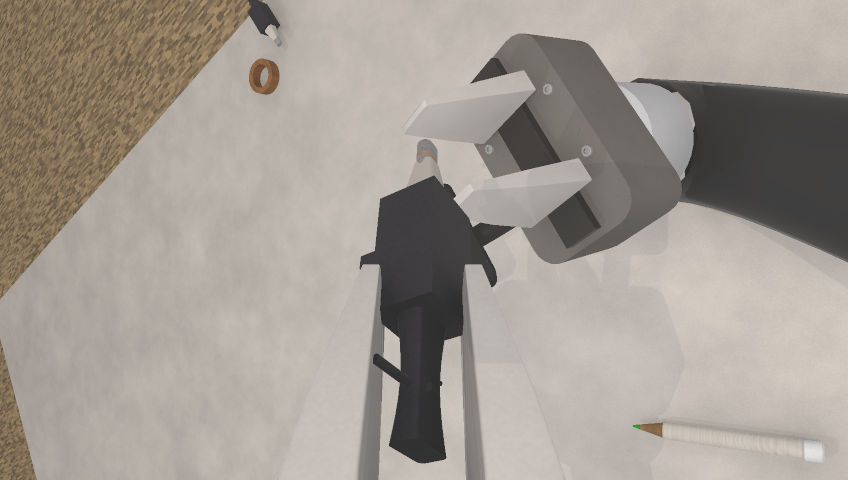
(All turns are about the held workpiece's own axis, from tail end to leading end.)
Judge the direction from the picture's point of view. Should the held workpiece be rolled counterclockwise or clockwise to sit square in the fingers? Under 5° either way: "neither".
clockwise
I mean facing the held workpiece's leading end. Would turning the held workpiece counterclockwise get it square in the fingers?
yes
